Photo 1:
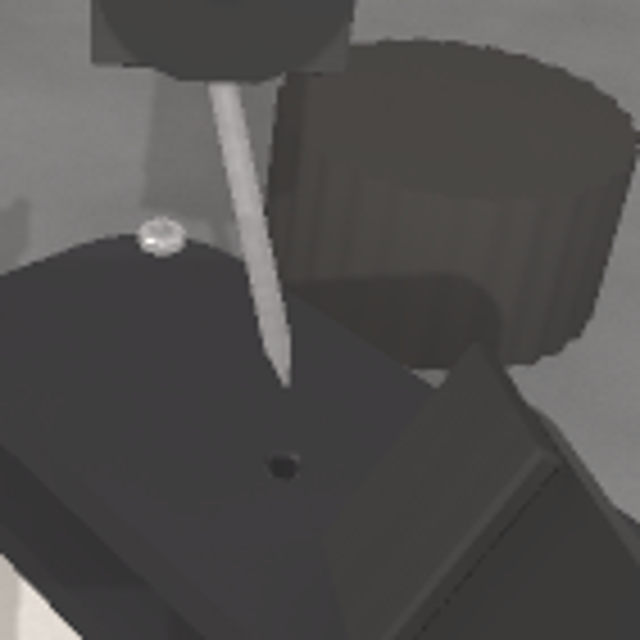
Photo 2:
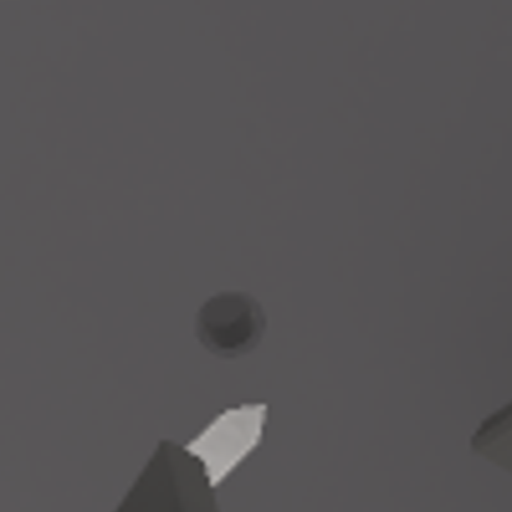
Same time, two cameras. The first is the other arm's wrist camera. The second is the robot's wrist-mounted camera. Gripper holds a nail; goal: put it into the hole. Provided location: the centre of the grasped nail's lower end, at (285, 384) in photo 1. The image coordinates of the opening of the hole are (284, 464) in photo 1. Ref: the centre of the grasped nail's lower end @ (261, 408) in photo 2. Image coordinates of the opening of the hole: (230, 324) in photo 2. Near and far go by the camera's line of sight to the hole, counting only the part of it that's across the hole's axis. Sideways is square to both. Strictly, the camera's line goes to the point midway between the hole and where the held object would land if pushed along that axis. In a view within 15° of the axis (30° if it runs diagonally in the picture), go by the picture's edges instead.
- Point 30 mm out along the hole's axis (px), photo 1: (318, 212)
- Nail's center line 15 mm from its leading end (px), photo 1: (254, 234)
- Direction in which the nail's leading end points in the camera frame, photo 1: [0.22, 0.96, 0.18]
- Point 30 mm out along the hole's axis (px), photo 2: (296, 497)
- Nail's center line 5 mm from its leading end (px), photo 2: (231, 437)
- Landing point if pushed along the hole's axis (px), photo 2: (239, 349)
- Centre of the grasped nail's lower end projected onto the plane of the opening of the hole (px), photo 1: (274, 472)
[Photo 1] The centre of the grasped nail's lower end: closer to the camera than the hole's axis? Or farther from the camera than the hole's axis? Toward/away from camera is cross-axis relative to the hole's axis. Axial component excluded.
Closer
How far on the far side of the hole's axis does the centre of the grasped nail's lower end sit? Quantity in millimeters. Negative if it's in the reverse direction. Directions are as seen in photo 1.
-1
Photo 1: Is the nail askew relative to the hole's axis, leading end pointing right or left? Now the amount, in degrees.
19° right
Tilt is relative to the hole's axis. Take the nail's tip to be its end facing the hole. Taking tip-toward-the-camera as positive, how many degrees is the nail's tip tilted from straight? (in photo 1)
20 degrees
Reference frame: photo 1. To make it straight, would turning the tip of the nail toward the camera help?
No
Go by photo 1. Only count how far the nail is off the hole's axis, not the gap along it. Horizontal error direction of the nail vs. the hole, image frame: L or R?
L
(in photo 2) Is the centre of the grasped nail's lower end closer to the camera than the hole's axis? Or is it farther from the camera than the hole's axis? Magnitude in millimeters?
2 mm farther
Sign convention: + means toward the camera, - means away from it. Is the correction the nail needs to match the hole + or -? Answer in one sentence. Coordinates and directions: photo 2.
The correction is +.
